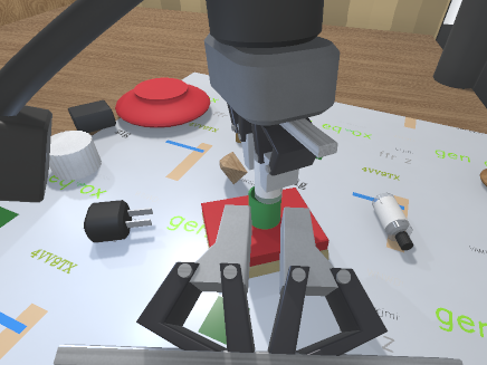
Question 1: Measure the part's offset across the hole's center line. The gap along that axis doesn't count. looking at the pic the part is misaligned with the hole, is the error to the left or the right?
to the right
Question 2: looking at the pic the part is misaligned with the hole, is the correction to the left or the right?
to the left
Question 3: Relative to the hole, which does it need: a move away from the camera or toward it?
away
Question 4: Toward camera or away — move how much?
5.9 mm away from the camera.
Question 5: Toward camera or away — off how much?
5.9 mm toward the camera.
